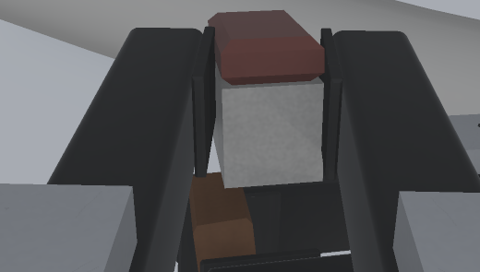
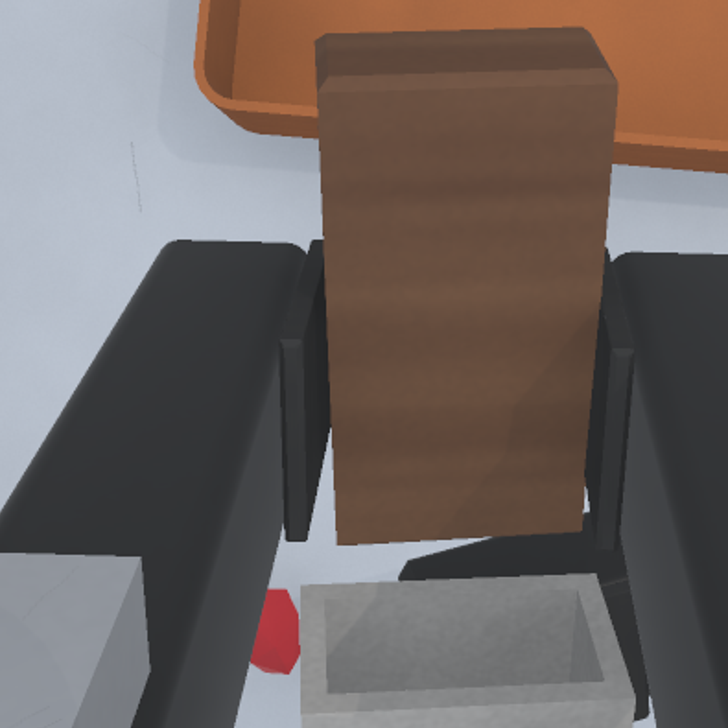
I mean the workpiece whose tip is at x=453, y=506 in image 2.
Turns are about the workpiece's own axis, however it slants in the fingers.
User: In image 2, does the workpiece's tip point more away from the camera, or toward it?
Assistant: away

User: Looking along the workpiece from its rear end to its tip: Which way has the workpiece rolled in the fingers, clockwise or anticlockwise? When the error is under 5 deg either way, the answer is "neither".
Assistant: anticlockwise

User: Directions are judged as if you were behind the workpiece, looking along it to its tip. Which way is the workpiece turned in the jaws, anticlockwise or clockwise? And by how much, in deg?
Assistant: 7.0 deg anticlockwise

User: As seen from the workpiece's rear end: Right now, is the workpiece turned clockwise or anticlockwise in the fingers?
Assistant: anticlockwise

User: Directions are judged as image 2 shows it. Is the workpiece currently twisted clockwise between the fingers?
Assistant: no
